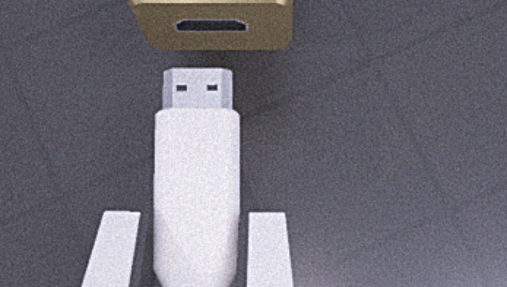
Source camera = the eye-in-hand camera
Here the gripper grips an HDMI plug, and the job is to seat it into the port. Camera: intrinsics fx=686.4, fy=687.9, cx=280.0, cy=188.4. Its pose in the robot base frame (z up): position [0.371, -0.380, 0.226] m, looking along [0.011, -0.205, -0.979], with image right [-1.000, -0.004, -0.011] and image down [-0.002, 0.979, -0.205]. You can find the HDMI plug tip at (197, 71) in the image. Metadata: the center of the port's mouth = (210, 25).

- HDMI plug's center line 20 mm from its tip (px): (197, 166)
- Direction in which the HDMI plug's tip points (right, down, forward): [-0.01, -0.99, 0.17]
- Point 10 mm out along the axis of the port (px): (209, 70)
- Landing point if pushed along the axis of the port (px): (199, 25)
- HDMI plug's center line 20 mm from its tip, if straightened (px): (195, 166)

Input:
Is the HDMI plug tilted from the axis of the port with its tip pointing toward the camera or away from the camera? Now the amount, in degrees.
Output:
2° toward

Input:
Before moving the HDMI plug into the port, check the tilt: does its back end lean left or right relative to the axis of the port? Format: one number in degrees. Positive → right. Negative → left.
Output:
+1

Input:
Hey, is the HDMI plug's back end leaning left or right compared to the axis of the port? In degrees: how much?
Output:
1° right

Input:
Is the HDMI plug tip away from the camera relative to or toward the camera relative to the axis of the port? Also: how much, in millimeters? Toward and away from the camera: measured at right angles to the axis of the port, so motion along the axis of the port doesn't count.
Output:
0 mm

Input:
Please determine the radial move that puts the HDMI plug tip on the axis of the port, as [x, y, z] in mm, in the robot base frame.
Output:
[-2.4, 0.0, 0.0]

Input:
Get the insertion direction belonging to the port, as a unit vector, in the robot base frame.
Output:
[0.00, -1.00, 0.00]

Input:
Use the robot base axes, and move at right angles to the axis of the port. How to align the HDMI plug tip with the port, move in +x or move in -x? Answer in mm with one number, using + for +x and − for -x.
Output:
-2

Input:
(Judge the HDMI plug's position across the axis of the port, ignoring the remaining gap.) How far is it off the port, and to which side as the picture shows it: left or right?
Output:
2 mm to the left

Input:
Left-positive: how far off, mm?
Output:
2 mm

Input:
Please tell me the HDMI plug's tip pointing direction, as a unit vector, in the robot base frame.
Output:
[0.02, -1.00, 0.04]
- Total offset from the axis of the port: 2 mm
